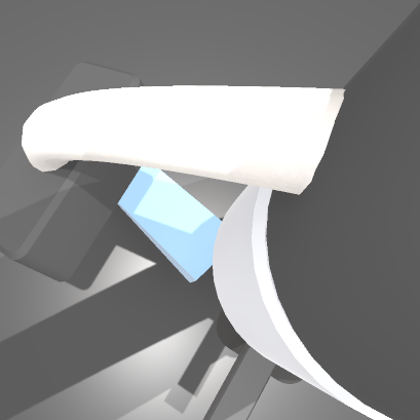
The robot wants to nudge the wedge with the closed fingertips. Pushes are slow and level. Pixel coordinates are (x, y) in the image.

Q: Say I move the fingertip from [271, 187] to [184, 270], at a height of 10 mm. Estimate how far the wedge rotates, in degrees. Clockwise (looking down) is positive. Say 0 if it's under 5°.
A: 56
